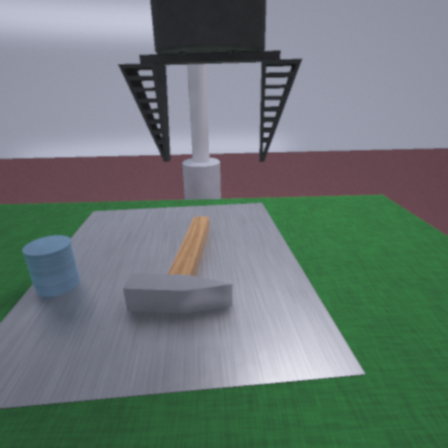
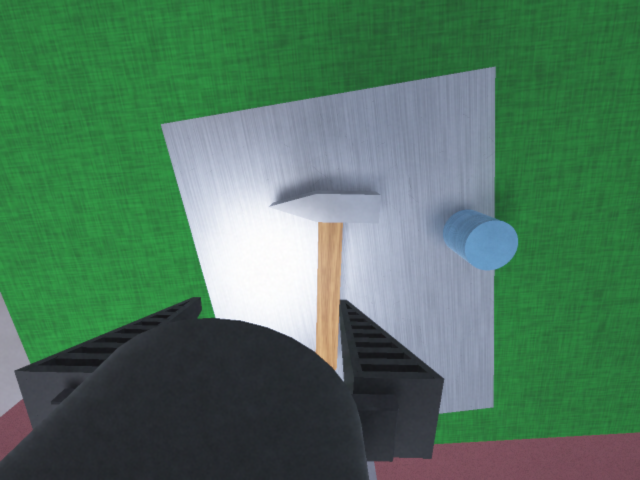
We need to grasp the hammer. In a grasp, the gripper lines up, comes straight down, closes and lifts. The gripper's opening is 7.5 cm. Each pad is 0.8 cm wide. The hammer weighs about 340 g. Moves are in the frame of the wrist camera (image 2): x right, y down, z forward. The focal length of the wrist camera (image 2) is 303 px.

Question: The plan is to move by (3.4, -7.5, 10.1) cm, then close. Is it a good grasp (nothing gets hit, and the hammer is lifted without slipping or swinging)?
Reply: No.

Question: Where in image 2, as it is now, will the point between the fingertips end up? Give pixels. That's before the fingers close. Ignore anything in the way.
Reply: (327, 195)

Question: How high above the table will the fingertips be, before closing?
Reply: 0.2 cm

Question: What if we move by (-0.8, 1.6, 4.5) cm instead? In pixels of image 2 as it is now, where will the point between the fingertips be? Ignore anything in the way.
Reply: (268, 313)

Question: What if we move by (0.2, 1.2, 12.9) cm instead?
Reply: (294, 288)

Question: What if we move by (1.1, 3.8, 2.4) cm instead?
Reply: (294, 356)

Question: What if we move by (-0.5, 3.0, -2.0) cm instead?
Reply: (251, 377)

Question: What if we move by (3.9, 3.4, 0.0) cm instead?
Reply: (341, 366)

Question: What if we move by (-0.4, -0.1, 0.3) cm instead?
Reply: (263, 301)

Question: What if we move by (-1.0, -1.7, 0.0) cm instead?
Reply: (252, 273)

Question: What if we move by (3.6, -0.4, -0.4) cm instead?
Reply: (336, 299)
